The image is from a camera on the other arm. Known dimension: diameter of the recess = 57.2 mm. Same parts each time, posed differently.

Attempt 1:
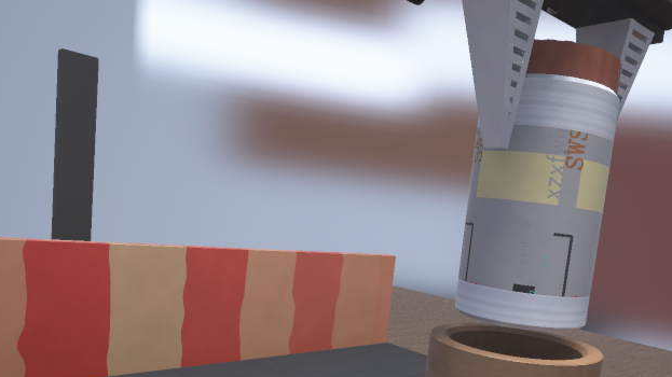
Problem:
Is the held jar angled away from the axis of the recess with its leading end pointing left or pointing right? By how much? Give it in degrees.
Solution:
0°

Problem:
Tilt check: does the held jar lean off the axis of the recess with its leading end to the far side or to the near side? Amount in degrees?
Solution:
0°
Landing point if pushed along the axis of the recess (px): (515, 340)

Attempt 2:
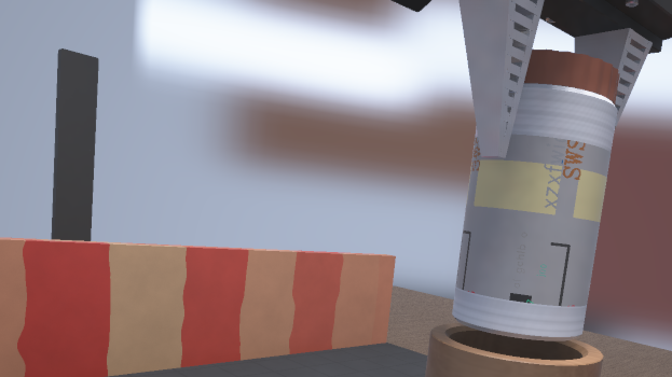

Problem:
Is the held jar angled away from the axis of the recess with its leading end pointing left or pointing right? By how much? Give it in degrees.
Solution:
0°

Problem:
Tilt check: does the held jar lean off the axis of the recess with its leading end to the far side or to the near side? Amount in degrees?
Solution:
0°
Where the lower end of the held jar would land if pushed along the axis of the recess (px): (514, 340)

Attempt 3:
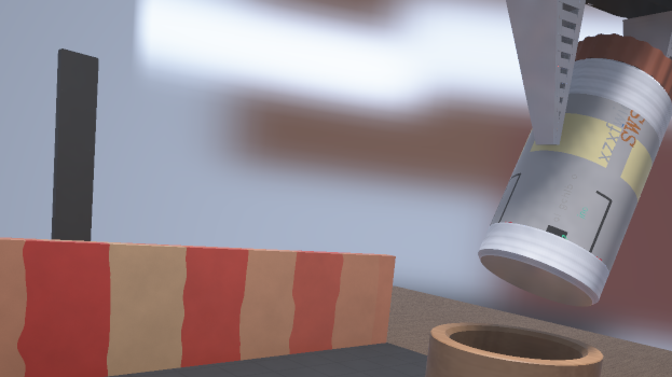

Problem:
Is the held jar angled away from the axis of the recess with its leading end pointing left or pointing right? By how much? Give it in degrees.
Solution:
Left, 14°

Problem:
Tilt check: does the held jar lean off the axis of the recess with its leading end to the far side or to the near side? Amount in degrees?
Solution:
Near side, 18°
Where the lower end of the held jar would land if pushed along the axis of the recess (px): (526, 340)

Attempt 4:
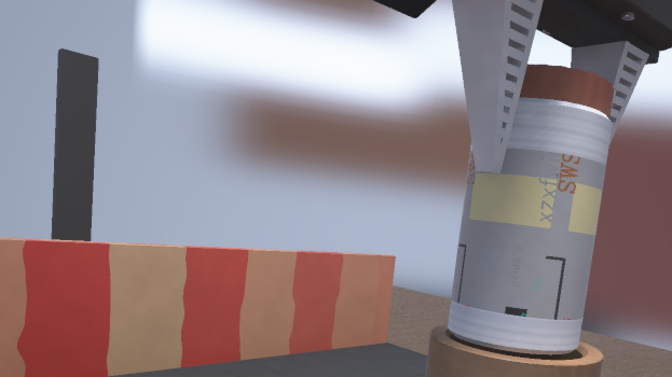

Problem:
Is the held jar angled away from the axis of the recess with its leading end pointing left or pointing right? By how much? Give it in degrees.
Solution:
0°

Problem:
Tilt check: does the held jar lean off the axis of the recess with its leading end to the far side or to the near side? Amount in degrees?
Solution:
Near side, 1°
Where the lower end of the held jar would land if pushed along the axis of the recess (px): (511, 341)

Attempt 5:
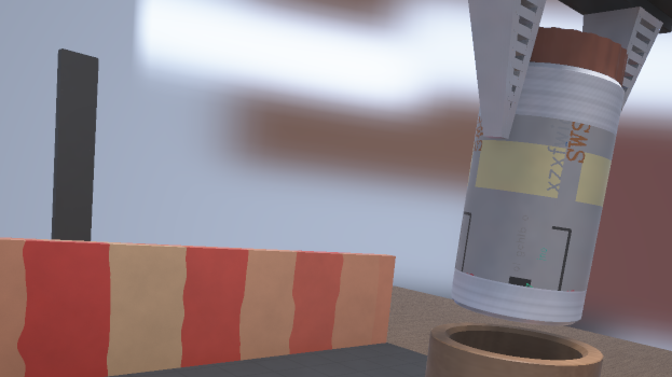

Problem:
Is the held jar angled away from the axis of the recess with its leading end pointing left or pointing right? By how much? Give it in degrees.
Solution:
Left, 2°

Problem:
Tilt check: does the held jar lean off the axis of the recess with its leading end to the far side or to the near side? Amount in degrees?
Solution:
Far side, 2°
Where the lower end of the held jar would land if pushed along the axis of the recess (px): (510, 340)

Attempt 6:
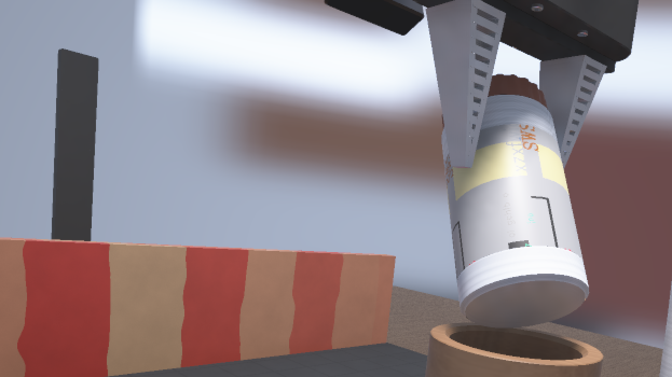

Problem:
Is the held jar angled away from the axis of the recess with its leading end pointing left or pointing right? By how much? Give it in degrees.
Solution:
Right, 16°

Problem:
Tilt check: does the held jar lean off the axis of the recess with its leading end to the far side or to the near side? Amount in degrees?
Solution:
Near side, 30°
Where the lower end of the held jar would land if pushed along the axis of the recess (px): (520, 340)

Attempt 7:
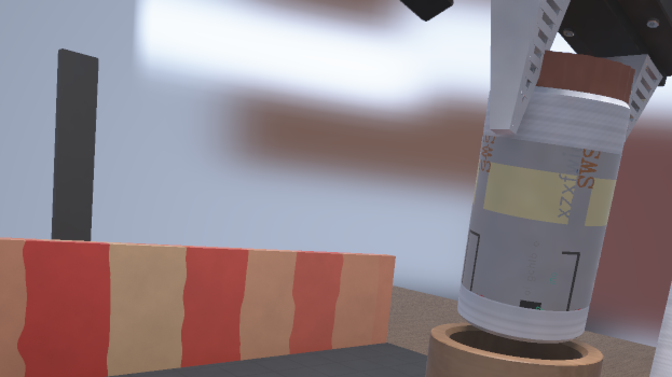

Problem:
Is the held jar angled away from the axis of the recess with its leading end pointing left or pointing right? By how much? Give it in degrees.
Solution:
Left, 2°

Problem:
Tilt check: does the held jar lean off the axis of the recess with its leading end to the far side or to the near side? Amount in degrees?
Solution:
Far side, 8°
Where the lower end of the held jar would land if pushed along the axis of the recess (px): (516, 338)

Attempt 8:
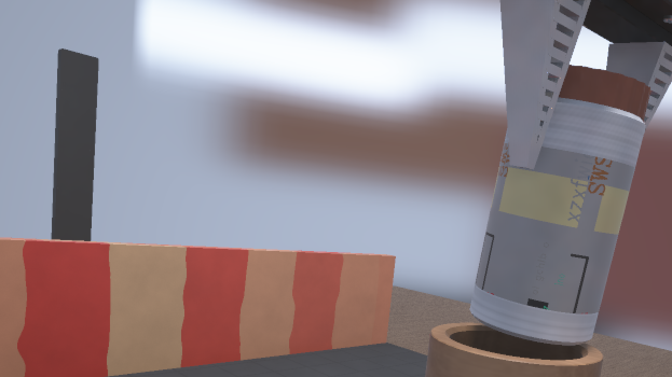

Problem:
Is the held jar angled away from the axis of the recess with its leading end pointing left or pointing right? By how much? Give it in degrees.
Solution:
Left, 5°

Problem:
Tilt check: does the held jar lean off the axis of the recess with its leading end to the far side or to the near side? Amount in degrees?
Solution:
Far side, 4°
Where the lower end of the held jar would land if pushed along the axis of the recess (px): (527, 337)
